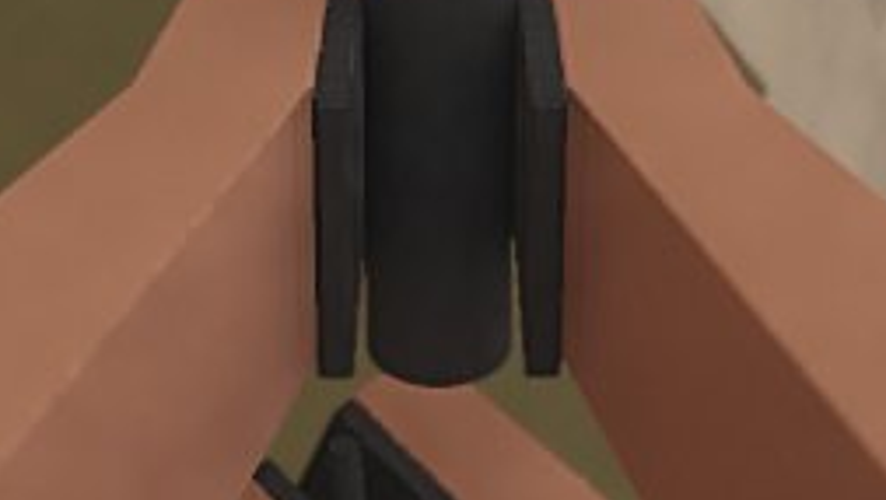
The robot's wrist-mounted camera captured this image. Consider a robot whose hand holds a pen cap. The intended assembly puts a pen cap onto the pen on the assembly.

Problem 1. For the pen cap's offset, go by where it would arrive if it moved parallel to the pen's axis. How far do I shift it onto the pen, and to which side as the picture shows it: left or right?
7 mm to the left
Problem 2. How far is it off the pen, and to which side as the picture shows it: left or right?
7 mm to the right
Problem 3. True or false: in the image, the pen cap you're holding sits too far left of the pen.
False
